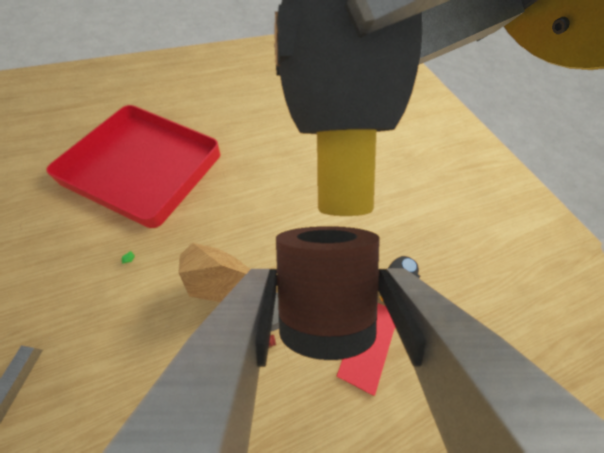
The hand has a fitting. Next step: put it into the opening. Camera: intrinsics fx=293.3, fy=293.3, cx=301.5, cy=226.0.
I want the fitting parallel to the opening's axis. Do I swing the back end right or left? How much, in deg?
0°
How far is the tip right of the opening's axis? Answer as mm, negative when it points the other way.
+5.7
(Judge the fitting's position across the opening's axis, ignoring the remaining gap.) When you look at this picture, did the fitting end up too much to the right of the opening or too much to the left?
right
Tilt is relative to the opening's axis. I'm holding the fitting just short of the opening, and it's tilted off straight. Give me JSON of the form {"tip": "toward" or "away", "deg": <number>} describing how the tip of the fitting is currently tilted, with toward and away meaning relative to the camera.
{"tip": "away", "deg": 4}
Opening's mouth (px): [326, 235]
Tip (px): [345, 210]
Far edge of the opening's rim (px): [327, 229]
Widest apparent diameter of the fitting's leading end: 53 px
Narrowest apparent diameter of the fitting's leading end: 11 px
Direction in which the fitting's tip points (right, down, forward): [0.03, 0.97, 0.25]
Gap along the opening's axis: 7.5 mm
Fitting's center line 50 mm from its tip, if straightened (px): [346, 32]
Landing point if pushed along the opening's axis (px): [345, 234]
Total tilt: 4°
